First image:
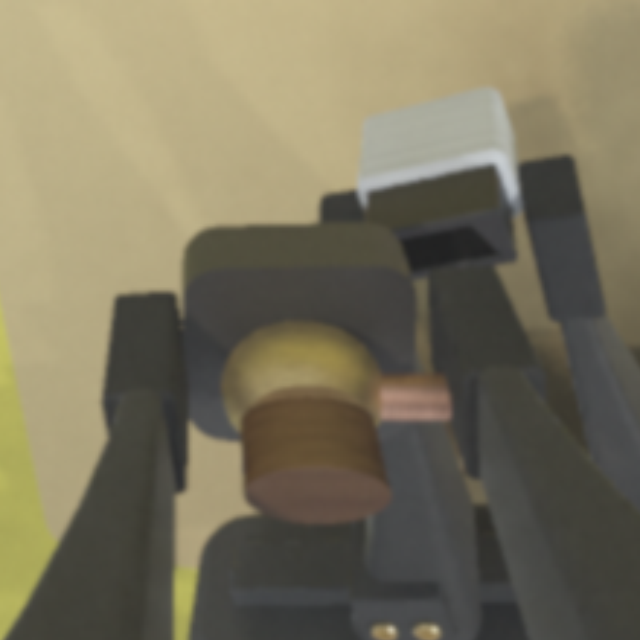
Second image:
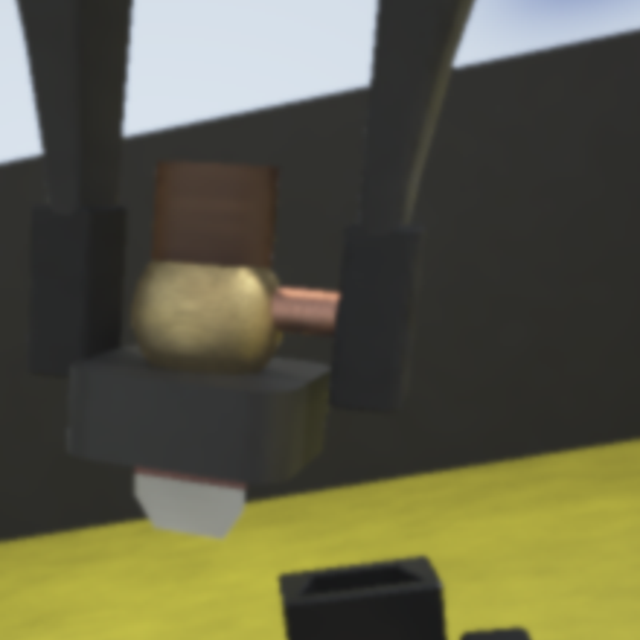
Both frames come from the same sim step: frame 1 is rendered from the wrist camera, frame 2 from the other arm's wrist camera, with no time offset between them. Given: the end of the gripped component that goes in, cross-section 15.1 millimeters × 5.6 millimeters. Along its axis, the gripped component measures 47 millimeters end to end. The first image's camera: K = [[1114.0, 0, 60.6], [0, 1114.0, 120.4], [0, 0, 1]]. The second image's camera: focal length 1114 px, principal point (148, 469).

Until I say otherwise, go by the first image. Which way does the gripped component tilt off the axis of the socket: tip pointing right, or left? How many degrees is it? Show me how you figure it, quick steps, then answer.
Tip at (285, 267)
30 mm back along its center line: (303, 395)
If it were straight, that would be at (260, 415)
The difference has a component of 41.4 px right
At about 8.23 px/mm, that's 41.4 / 8.23 = 5.0 mm
Its tail end leans asin(5.0 / 30) = 10° that way, so its tip points left
So: Left, 10°
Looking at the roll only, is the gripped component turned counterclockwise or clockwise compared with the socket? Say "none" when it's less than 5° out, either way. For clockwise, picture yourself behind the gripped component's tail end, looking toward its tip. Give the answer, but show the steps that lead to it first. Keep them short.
Across its tip, its midline runs from (253, 268) to (318, 267)
Matched to the socket, that would run from (255, 277) to (316, 257)
So it's rolled about 20° clockwise
So: Clockwise
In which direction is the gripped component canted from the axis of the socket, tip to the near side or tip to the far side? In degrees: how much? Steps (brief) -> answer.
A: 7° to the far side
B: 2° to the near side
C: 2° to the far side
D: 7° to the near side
Tip at (285, 267)
30 mm back along its center line: (303, 395)
If it were straight, that would be at (260, 415)
The difference has a component of 22.2 px to the near side
At about 5.84 px/mm, that's 22.2 / 5.84 = 3.8 mm
Its tail end leans asin(3.8 / 30) = 7° that way, so its tip points to the far side
So: A
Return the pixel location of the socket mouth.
(439, 250)
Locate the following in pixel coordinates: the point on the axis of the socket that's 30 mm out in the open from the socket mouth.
(441, 395)
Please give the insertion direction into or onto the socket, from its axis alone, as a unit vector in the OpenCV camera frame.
[0.27, -0.51, 0.82]
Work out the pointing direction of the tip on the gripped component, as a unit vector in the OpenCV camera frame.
[0.11, -0.40, 0.91]
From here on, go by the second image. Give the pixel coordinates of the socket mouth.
(357, 578)
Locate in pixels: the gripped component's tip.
(193, 529)
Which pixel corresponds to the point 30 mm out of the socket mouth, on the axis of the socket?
(333, 350)
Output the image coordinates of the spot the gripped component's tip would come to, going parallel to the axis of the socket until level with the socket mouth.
(200, 576)
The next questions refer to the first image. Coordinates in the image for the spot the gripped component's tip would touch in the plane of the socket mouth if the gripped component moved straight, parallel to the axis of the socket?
(290, 239)
